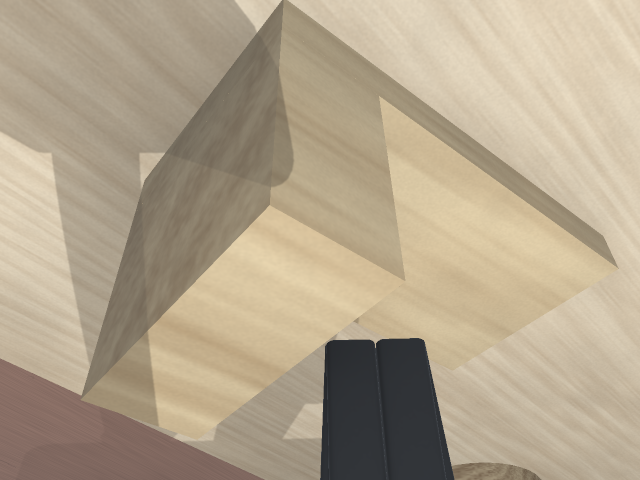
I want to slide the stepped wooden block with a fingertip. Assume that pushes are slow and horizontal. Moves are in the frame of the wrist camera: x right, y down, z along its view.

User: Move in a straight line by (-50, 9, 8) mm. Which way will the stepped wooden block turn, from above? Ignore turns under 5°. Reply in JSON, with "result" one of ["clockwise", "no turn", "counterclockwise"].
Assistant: {"result": "clockwise"}
